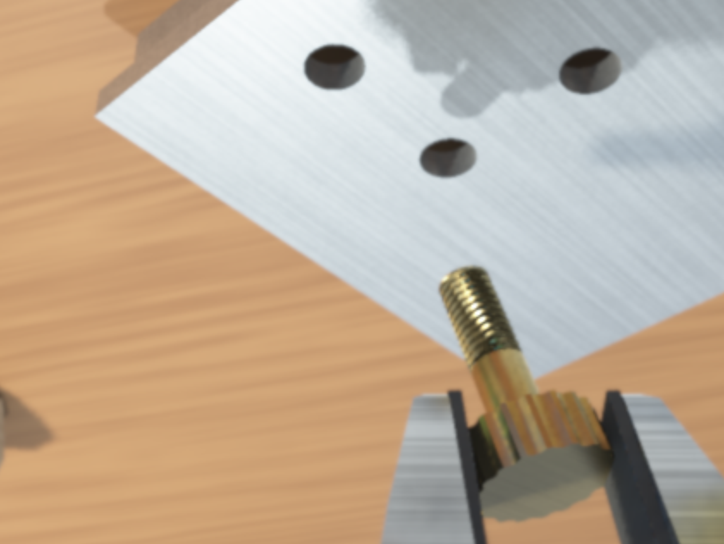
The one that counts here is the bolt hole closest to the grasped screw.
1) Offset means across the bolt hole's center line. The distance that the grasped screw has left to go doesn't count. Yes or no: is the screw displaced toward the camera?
Yes

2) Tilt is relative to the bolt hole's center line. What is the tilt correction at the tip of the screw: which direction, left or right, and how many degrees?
Right, 13.0°

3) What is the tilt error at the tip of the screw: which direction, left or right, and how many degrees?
Left, 13.0°

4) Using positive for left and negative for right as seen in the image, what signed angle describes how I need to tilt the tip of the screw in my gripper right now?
-13.0°
